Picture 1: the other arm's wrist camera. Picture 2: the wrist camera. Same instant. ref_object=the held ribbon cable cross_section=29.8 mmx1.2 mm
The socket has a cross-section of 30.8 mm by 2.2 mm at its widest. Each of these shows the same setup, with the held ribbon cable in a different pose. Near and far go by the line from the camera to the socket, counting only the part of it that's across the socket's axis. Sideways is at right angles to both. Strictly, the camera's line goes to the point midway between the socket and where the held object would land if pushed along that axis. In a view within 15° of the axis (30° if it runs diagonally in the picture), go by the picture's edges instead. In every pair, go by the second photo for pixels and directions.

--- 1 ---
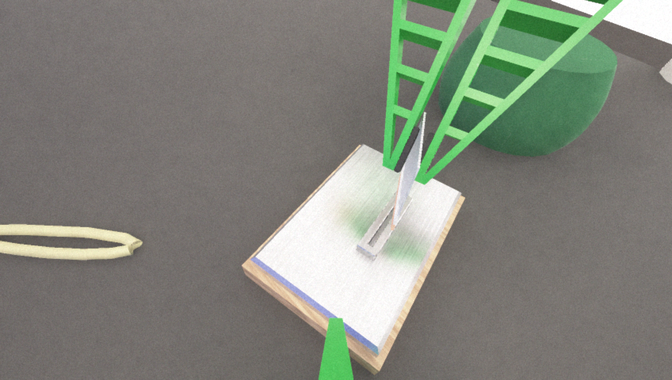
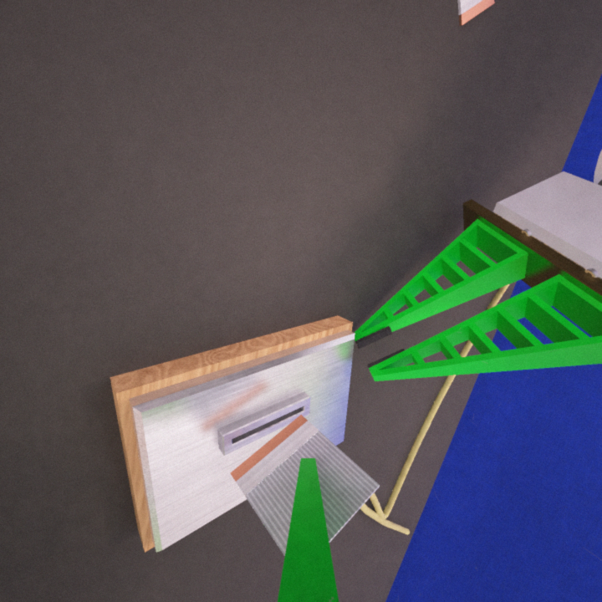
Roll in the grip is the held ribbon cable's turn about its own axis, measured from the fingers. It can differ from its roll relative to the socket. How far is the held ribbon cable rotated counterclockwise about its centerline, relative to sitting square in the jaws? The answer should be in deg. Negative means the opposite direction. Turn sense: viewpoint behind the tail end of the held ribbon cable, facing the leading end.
15.7

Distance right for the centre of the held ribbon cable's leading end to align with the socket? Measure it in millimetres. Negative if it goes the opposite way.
5.0
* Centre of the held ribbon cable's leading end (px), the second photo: (268, 442)
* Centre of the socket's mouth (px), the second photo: (271, 424)
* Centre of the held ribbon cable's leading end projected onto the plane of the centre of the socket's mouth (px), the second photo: (257, 430)
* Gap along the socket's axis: 7.1 mm

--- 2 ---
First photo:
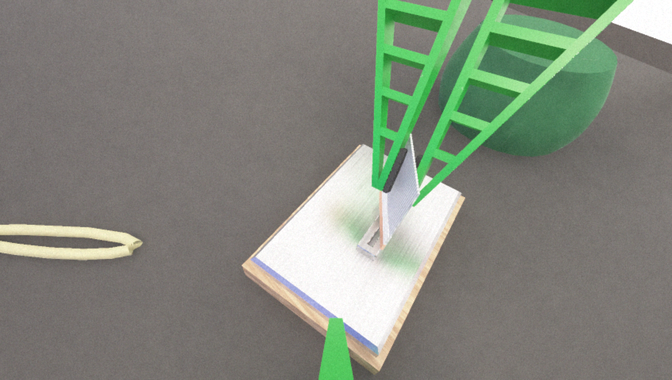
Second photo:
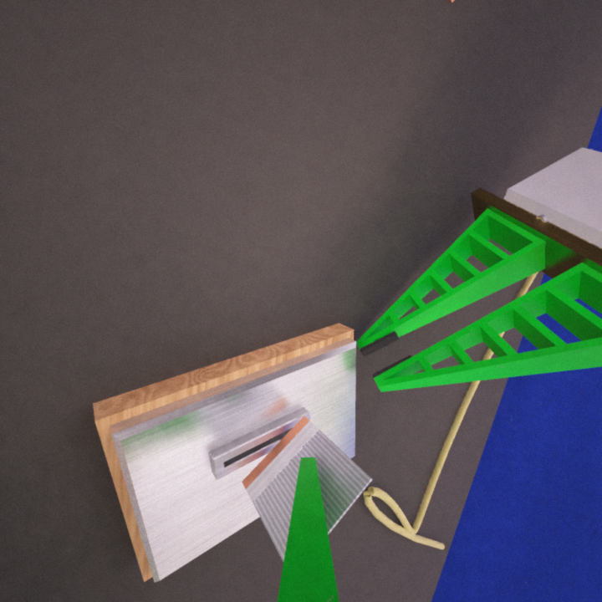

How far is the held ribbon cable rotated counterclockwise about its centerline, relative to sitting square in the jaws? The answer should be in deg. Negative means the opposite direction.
29.9

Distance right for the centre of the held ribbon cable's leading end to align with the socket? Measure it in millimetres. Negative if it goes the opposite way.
-1.2
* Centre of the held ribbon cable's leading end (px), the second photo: (275, 448)
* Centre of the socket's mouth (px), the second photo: (267, 443)
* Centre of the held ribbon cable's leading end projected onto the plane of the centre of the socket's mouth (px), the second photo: (273, 446)
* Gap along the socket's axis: 1.2 mm
